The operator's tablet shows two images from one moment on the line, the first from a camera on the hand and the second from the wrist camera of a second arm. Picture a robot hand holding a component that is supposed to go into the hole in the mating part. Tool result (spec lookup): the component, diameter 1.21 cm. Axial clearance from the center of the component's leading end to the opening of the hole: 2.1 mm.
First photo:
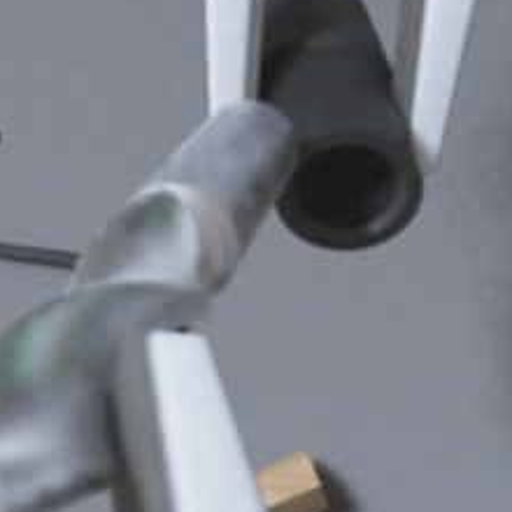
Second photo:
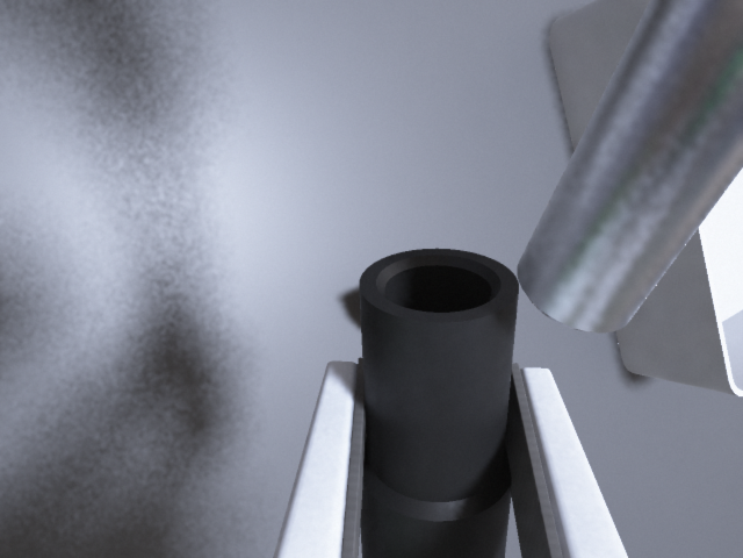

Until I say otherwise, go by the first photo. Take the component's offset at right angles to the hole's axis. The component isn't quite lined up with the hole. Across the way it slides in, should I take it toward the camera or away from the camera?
away
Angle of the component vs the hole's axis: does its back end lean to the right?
no
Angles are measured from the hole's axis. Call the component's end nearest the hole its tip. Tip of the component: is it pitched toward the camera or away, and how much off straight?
Away, 18°
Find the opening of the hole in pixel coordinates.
[347, 192]
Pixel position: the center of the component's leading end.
[250, 145]
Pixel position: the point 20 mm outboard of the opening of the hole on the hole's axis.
[372, 282]
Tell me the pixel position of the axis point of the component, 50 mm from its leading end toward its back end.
[158, 267]
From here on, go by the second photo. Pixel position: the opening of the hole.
[437, 281]
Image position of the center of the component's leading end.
[569, 295]
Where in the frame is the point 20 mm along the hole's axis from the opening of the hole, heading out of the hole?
[441, 105]
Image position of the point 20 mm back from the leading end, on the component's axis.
[676, 120]
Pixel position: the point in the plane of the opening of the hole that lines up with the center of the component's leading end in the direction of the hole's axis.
[566, 313]
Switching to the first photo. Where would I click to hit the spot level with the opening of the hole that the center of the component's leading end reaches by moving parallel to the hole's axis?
[248, 137]
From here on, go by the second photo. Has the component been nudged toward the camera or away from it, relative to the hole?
Toward it
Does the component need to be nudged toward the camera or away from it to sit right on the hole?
Away from it
